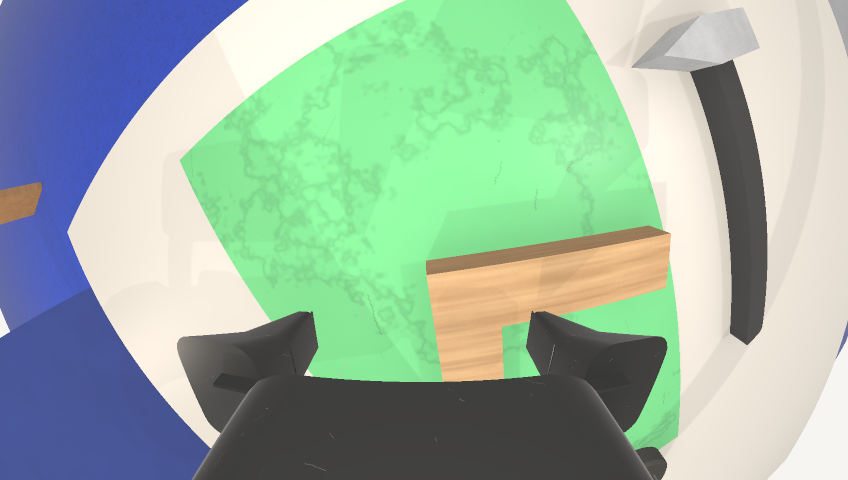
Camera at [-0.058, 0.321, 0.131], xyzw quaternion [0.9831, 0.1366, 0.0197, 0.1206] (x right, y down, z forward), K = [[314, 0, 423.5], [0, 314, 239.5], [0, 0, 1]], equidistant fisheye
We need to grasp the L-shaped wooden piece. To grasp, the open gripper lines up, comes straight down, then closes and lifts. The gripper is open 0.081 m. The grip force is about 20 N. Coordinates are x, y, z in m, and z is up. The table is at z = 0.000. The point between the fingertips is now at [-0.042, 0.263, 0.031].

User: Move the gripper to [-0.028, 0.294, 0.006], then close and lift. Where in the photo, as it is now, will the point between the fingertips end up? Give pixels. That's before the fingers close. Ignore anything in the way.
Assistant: [475, 246]

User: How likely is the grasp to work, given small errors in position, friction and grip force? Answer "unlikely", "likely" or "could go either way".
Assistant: unlikely

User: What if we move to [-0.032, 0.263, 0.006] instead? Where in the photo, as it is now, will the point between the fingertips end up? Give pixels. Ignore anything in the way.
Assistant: [442, 309]

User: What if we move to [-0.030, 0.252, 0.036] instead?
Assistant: [442, 371]

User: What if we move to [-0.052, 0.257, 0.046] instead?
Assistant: [385, 365]
